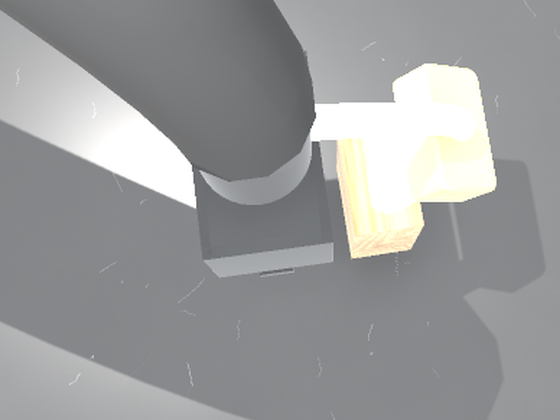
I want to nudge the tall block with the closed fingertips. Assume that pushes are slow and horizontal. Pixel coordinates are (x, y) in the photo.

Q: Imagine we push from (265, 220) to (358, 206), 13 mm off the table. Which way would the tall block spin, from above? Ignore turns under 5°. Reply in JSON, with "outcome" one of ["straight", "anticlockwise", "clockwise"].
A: {"outcome": "straight"}
